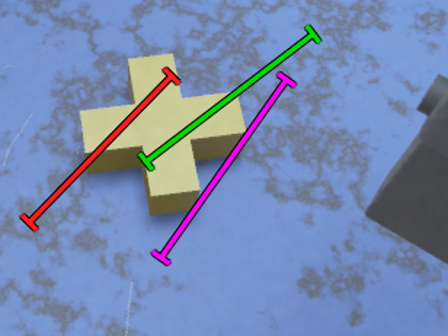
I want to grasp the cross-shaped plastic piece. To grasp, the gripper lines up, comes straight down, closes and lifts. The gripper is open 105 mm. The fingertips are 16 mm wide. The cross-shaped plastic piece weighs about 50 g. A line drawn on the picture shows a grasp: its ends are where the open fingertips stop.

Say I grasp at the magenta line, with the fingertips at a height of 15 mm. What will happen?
A finger catches its edge, and pushes it aside.
